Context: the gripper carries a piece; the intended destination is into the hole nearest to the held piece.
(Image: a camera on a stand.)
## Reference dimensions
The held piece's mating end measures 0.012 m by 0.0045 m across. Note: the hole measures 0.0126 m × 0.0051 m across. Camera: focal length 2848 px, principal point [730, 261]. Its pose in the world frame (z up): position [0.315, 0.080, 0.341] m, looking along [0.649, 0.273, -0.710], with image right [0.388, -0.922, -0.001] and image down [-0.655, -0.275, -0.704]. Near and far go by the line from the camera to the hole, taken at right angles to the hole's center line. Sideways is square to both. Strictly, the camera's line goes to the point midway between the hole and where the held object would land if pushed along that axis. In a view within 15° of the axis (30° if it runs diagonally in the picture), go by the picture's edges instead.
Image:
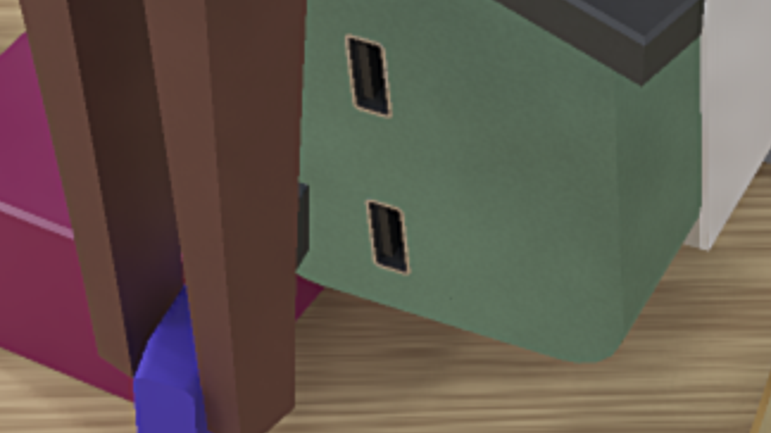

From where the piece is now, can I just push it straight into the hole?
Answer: Not yet. Swing the piece's tail end 4° left and 5° away from the camera, pivoting on its tip. Roll it 5° counterclockwise, as seen from its tail end. Move the piece 3.0 mm left and 1.8 mm towards the camera. Then slide it straight in.
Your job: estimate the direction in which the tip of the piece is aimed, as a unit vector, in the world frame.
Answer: [0.99, 0.10, -0.03]
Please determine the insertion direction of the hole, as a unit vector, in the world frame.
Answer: [1.00, 0.00, 0.00]
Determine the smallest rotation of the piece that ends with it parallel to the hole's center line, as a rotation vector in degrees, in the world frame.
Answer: [0, -2, -6]
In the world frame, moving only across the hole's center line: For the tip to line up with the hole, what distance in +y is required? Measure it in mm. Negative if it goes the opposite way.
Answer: 1.6
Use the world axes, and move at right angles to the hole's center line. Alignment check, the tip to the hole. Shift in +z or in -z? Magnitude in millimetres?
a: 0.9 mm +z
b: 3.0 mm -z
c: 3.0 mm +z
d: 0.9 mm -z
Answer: c
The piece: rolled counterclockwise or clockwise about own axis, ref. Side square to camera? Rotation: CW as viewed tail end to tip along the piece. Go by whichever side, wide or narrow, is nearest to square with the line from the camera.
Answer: counterclockwise
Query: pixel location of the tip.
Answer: [293, 212]
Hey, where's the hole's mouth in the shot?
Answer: [368, 76]
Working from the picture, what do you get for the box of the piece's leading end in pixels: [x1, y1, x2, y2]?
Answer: [276, 174, 310, 249]
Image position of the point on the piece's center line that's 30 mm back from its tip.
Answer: [196, 371]
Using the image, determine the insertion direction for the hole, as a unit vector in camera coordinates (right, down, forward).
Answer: [0.39, -0.65, 0.65]
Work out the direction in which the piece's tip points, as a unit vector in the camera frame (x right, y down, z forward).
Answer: [0.29, -0.66, 0.69]
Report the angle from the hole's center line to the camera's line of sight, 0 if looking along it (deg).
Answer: 51°
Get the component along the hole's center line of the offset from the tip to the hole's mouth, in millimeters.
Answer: 24.3 mm
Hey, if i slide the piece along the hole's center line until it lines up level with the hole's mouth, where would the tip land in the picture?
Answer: [381, 96]
